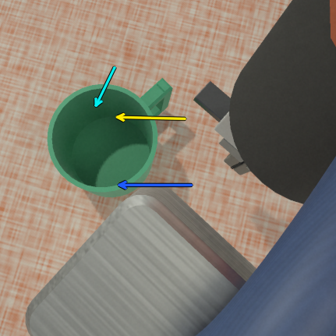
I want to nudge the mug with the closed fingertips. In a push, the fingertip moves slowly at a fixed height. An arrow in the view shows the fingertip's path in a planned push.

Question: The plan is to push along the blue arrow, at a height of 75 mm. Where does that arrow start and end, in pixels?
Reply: From [191, 185] to [119, 185]

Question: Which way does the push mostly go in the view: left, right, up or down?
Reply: left

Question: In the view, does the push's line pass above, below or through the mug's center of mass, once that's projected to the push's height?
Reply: Below it

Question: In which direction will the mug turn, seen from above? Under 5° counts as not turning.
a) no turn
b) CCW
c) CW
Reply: c
